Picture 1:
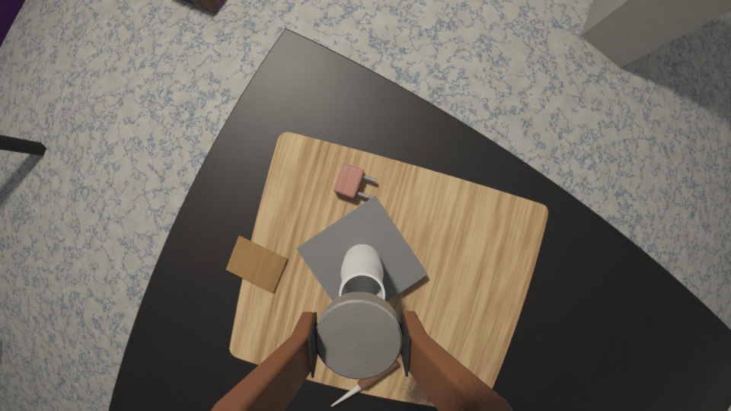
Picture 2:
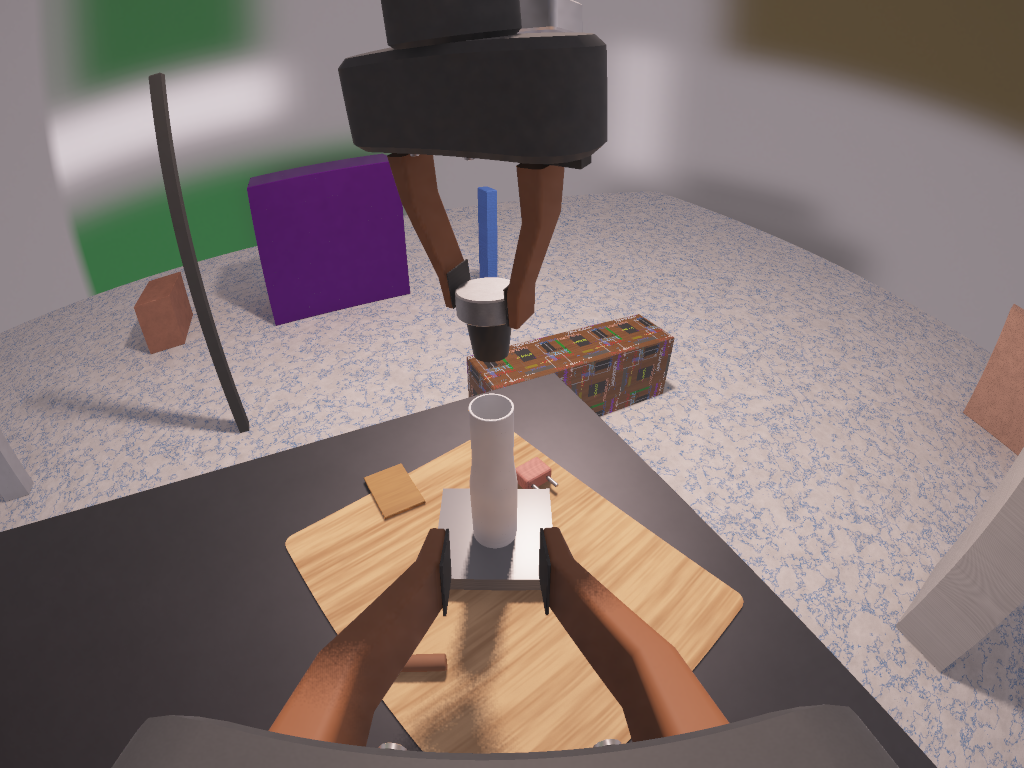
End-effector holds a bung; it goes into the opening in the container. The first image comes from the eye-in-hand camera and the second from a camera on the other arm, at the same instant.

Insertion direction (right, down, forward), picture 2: [-0.01, 0.82, 0.57]
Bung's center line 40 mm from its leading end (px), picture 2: (487, 295)
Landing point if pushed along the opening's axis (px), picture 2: (492, 405)
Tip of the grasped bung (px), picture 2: (491, 353)
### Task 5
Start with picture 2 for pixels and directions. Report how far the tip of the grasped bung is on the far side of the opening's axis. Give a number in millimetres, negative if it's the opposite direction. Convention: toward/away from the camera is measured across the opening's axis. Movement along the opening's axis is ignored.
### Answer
1
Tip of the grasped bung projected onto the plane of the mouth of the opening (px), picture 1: (362, 293)
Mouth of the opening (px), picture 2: (491, 406)
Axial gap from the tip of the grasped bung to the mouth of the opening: 43 mm
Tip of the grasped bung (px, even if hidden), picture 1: (362, 312)
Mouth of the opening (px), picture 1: (362, 295)
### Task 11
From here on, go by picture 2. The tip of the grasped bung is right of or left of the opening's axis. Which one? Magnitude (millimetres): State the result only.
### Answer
Right, 1 mm
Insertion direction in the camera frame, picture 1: [-0.03, 0.00, 1.00]
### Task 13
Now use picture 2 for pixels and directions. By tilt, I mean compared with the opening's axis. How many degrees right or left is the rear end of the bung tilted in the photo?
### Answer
2° left.
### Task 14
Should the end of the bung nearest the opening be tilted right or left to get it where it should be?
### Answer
left
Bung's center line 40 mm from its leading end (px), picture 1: (358, 338)
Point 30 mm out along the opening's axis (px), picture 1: (362, 308)
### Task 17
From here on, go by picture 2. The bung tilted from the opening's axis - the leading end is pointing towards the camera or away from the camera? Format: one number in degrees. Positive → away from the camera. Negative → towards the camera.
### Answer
-1
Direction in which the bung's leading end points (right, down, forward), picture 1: [0.01, 0.00, 1.00]
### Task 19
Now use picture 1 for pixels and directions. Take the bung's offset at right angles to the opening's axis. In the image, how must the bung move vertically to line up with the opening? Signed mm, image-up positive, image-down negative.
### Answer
-1 mm
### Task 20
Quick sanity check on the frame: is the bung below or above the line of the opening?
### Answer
Above
